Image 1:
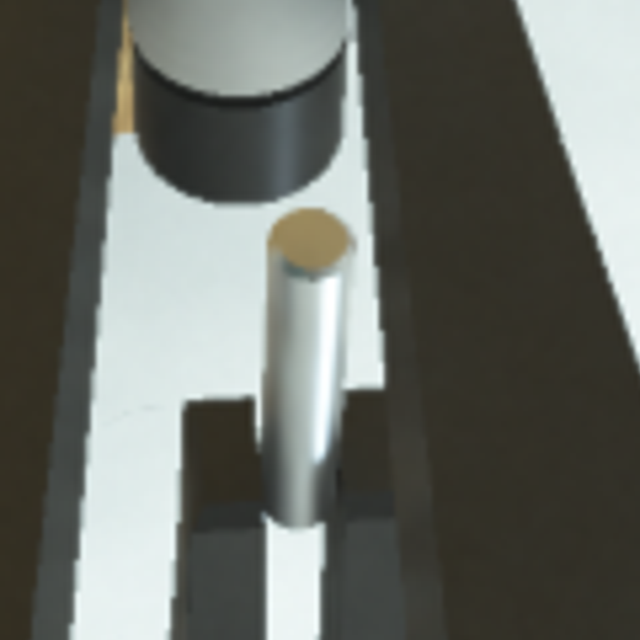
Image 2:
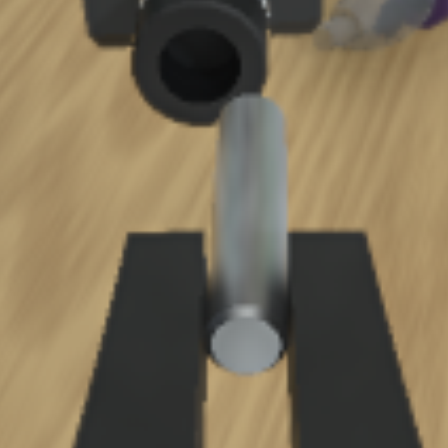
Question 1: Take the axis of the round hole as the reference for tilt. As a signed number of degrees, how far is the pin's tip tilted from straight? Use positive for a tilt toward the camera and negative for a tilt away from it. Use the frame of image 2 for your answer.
+2°
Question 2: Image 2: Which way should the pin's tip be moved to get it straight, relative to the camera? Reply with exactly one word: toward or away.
away
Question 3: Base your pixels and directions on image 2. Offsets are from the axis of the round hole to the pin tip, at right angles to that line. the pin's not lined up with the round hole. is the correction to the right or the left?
to the left
